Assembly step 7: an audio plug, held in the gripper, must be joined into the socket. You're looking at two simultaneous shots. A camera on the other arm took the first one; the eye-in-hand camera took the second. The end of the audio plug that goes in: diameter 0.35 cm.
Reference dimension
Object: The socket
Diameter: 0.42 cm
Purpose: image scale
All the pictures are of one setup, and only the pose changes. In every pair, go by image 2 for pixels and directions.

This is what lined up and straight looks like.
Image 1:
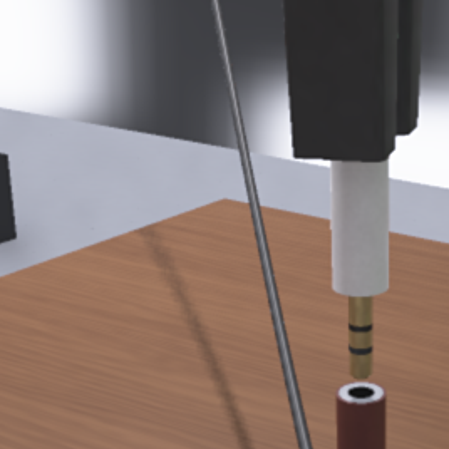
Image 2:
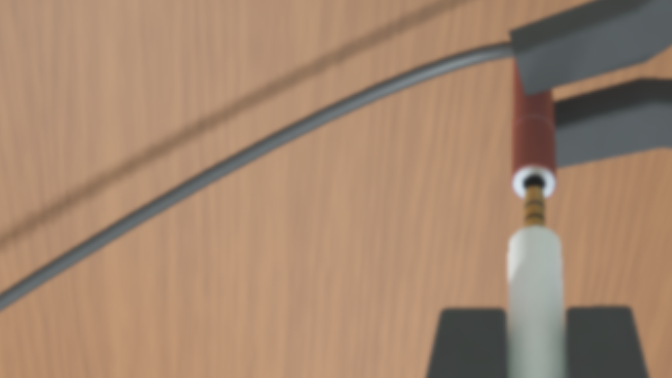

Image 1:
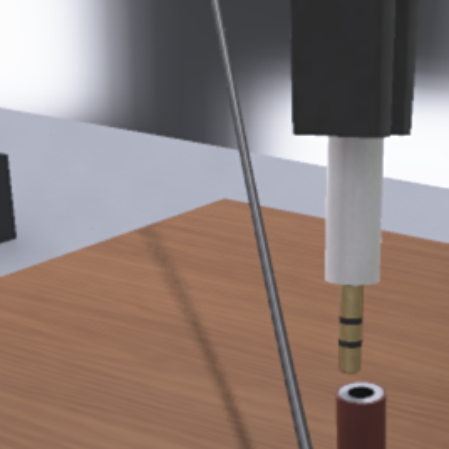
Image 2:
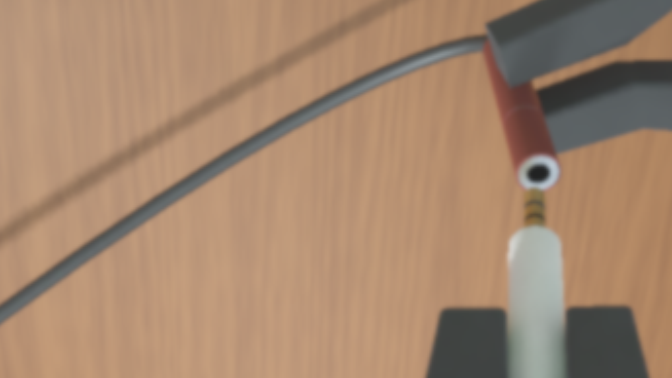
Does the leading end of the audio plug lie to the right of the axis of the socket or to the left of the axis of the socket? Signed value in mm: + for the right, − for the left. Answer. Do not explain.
-1.6
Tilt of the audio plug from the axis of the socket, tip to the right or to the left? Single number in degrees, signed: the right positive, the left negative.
9
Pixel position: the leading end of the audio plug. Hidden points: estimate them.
x=534, y=193
